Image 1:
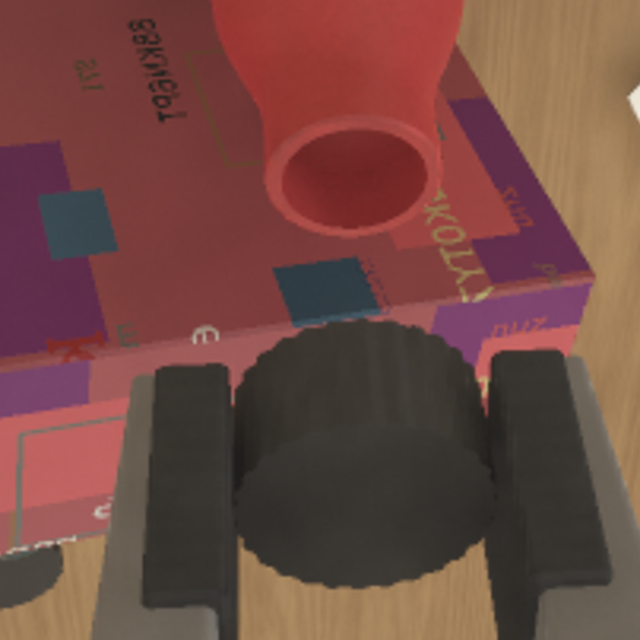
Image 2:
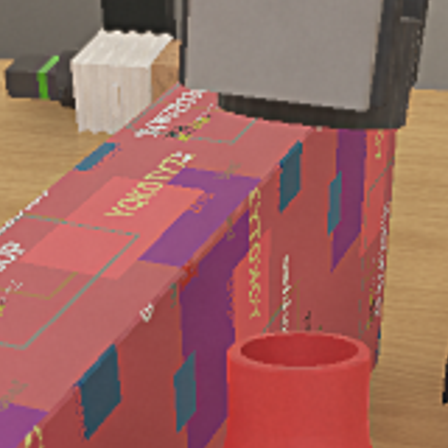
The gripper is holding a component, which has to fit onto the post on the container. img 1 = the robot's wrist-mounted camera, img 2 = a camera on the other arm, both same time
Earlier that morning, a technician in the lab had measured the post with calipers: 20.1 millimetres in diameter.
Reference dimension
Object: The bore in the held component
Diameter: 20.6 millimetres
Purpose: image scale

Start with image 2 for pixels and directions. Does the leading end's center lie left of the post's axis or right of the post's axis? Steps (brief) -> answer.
Leading end at (310, 114), post at (299, 349)
Gap along the axis ≈ 29.6 mm
Pushed straight on, it lands at (306, 346)
Its miss has a component of 7.0 px right
Scale that way ≈ 7.19 px/mm
Offset = 7.0 / 7.19 = 1.0 mm
=> Right
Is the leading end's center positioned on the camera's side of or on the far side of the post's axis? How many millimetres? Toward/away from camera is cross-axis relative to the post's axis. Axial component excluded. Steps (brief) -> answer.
Image 2: leading end at (310, 114), post at (299, 349)
Image 1: leading end at (357, 405), post at (354, 180)
Let g be the gap along the axis, d the offset away from image 2's camera, and s the offset to the right in image 2
s ≈ 1.0 mm
In image 2 it looks 28.9 mm out along the axis: 0.96 g + 0.27 d = 28.9
In image 1 it looks -1.7 mm across the axis (right is positive): -0.99 d - 0.11 s = -1.7
Solving: g = 29.7 mm, d = 1.6 mm
=> Far side, 1.6 mm
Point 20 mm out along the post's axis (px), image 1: (367, 327)
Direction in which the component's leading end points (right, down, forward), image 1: [-0.06, -0.57, 0.82]
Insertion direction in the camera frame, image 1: [-0.06, -0.65, 0.76]
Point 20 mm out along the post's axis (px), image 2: (301, 196)
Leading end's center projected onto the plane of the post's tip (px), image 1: (339, 176)
